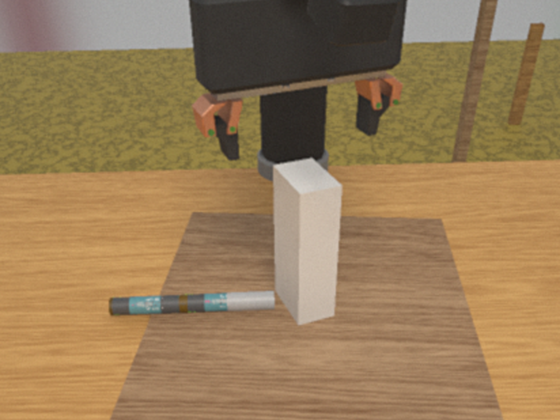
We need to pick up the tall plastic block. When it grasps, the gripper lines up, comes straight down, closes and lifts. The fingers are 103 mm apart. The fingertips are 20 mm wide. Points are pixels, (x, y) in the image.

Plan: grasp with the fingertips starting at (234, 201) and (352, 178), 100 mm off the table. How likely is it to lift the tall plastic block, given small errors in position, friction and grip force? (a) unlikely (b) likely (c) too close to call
b
